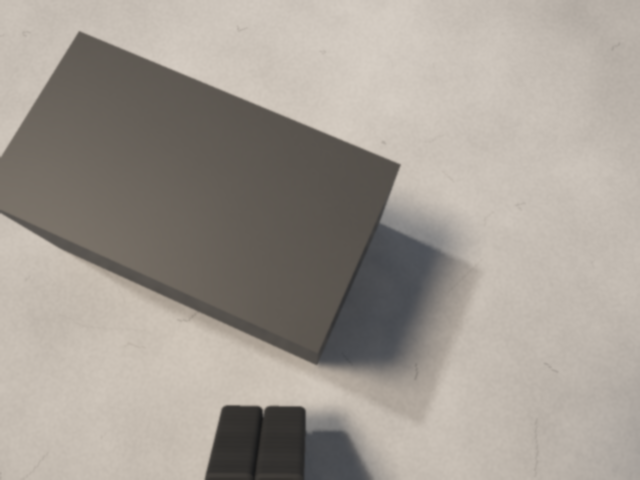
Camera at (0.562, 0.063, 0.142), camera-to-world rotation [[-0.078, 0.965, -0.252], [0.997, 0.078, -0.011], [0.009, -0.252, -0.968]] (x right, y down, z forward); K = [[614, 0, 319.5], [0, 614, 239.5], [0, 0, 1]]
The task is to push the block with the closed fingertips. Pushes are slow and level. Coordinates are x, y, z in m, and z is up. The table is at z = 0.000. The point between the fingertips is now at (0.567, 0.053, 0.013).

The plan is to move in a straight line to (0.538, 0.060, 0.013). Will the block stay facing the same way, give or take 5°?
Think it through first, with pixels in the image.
The push goes from (264, 422) to (310, 285).
In the image, it goes mostly up.
The center of mass is at (208, 212). Projected to the push's height, it's at (212, 220).
The push's line passes right of the center of mass.
Pushing up, right of the center of mass, turns it counterclockwise.
Answer: No.

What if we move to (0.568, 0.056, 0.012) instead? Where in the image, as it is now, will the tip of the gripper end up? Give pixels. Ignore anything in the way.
(279, 428)

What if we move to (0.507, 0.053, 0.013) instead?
(290, 147)
